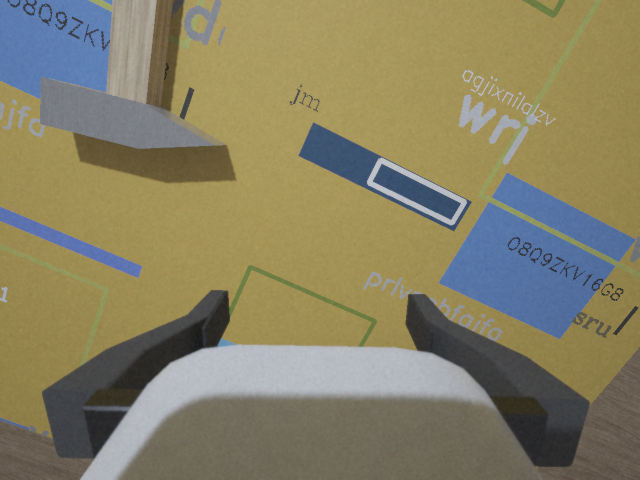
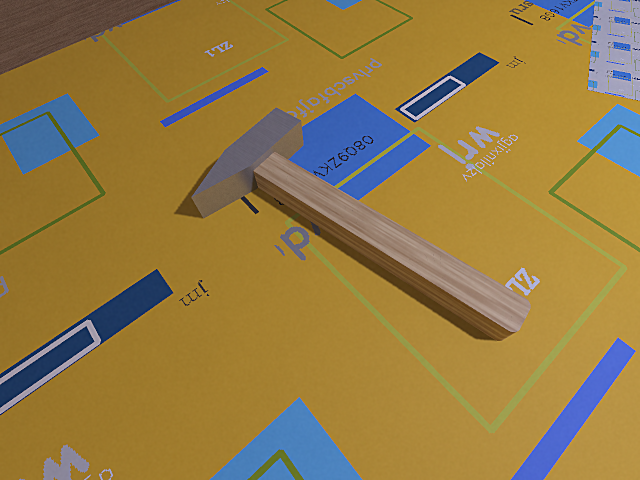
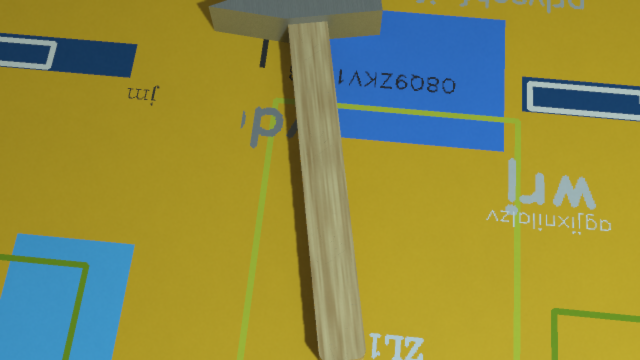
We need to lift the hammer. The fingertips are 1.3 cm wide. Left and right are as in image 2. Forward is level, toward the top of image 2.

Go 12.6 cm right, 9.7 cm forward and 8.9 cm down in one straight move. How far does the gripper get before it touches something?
All the way
